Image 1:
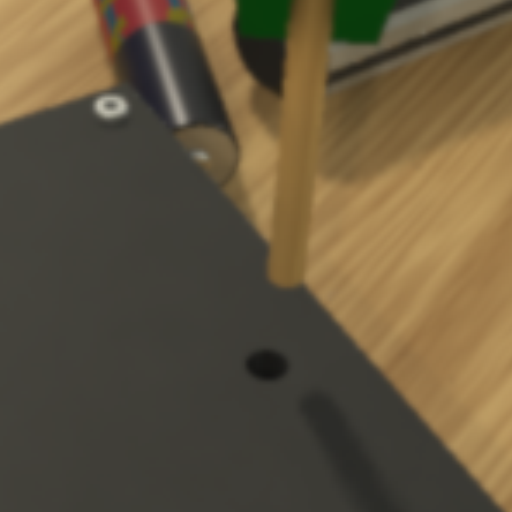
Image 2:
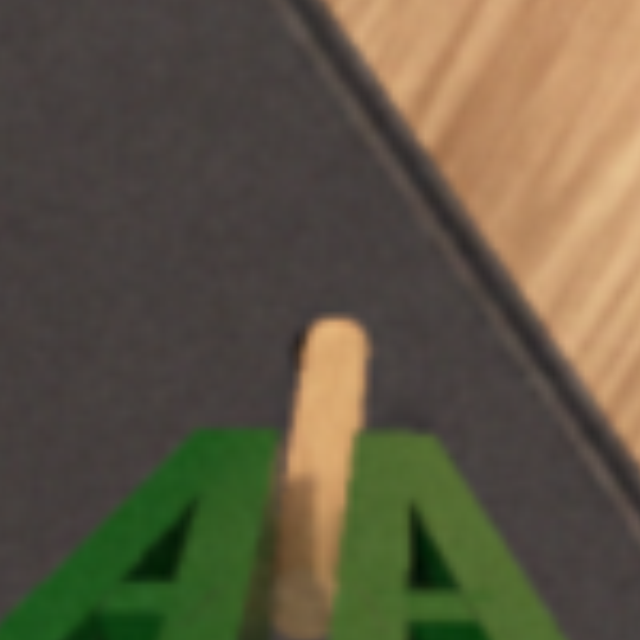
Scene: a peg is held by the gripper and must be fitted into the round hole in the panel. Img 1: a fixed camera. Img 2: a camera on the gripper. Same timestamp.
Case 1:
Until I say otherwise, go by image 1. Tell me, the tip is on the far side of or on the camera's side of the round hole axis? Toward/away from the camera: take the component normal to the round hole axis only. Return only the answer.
Far side
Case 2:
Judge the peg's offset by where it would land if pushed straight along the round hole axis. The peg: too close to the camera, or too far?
Too far
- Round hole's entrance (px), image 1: (267, 365)
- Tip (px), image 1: (286, 274)
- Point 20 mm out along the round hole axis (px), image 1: (279, 234)
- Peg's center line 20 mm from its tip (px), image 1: (299, 133)
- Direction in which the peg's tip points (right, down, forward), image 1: [0.03, 0.71, 0.70]
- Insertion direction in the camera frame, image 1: [0.03, 0.71, 0.70]
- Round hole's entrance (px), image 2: (325, 355)
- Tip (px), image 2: (336, 347)
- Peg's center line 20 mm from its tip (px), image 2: (324, 446)
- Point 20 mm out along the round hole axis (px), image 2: (312, 449)
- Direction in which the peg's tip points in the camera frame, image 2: [-0.04, -0.32, 0.95]
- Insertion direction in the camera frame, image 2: [-0.04, -0.32, 0.95]
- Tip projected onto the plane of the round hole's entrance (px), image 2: (342, 302)
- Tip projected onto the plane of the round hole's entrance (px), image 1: (279, 341)
